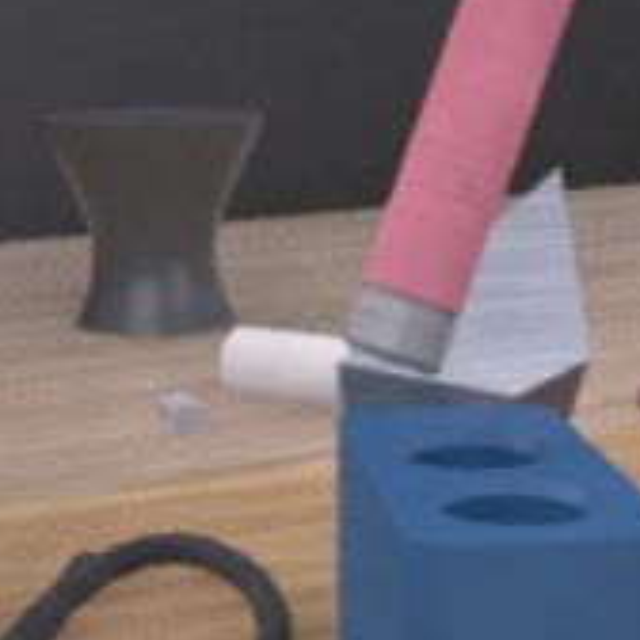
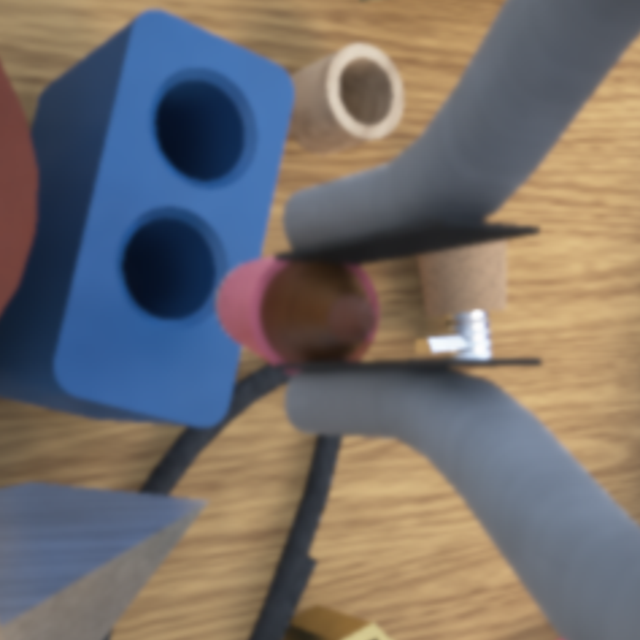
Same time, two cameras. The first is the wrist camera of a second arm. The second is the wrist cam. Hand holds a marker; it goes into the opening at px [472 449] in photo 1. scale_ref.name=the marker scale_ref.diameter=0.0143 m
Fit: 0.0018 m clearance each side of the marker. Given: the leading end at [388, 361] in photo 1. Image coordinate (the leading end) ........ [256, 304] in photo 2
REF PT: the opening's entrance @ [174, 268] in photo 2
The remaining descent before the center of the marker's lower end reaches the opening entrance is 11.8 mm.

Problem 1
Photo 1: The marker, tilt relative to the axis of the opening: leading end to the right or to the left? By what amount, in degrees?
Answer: left, 19 degrees
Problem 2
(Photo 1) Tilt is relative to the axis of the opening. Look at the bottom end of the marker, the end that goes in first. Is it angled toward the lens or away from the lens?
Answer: toward
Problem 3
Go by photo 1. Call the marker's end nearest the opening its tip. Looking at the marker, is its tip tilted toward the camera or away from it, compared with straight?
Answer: toward
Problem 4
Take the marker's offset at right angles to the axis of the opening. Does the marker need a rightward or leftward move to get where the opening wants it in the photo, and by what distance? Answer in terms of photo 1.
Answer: Rightward, 12 mm
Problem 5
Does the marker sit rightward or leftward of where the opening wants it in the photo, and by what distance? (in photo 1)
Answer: Leftward, 12 mm
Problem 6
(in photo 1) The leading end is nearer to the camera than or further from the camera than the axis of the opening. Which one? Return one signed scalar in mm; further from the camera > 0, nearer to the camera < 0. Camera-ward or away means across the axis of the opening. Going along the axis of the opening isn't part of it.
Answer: +2
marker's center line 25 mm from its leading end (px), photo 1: [449, 189]
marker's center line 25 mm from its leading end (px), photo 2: [274, 307]
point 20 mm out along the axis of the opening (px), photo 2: [228, 255]
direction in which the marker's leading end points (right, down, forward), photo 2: [-0.14, -0.09, 0.99]
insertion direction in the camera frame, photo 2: [-0.52, 0.00, 0.85]
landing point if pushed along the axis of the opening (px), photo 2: [223, 308]
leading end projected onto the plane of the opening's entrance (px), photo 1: [388, 444]
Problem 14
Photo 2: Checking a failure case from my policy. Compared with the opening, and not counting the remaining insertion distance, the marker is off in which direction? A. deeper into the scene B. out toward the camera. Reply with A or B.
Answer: A
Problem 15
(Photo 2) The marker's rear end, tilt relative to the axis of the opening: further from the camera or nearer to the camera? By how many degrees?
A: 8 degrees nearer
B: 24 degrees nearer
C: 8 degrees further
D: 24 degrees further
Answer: B
